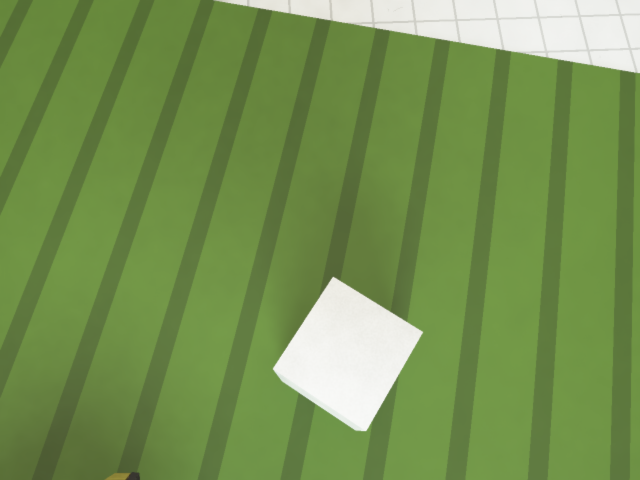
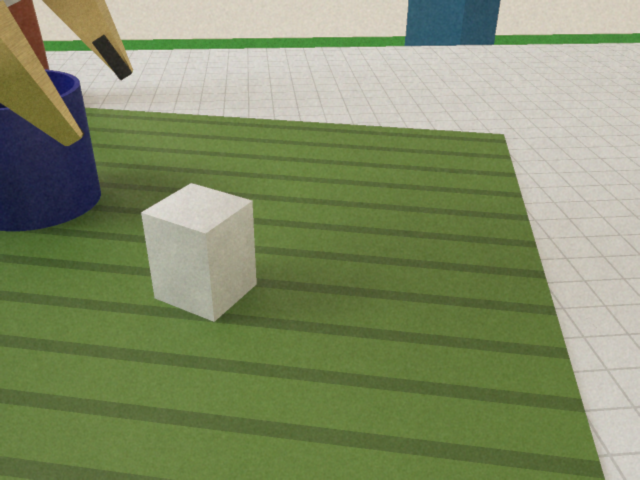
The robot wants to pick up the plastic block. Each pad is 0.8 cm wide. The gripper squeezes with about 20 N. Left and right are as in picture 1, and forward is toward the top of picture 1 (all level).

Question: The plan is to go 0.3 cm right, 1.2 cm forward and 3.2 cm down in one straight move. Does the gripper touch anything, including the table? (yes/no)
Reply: no
